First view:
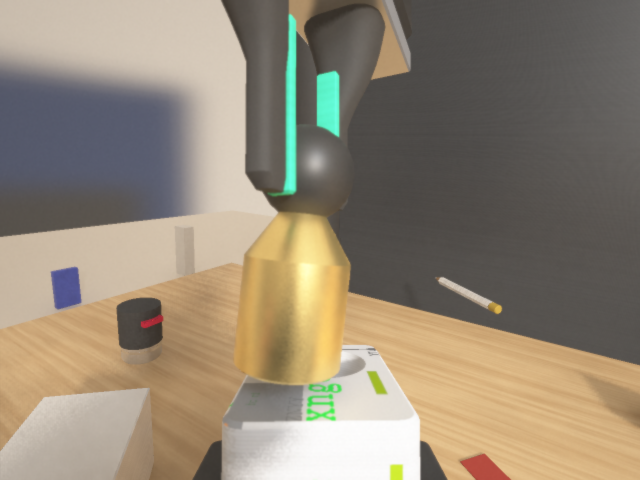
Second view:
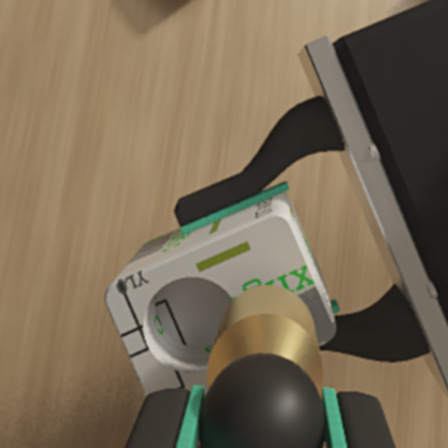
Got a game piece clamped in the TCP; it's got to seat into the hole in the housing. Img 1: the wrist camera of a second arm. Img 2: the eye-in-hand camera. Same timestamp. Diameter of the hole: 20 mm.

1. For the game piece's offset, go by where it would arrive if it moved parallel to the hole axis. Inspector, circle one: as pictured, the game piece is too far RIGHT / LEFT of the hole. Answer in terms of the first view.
Left
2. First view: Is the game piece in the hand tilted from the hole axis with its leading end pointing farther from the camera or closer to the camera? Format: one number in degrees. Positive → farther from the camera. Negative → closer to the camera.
2
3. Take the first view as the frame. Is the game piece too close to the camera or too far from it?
Too close
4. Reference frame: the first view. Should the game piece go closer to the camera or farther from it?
Farther
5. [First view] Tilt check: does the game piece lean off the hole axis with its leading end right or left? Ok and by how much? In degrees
Left, 6 degrees
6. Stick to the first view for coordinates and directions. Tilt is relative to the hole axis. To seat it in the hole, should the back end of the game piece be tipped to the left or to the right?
left
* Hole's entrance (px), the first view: (320, 362)
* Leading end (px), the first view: (287, 363)
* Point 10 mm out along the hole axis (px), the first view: (320, 316)
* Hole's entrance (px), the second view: (191, 324)
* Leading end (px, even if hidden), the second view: (267, 333)
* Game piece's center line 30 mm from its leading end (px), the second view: (263, 408)
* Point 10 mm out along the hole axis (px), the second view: (183, 348)
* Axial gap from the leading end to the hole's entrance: 4 mm
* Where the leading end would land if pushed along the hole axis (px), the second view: (267, 323)
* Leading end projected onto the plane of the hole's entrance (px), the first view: (287, 387)
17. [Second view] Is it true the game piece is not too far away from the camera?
Yes
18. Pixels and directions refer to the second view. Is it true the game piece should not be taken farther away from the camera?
No
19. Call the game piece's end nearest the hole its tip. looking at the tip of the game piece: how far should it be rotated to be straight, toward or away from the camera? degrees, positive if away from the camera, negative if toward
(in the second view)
-6°
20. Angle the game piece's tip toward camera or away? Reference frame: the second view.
toward
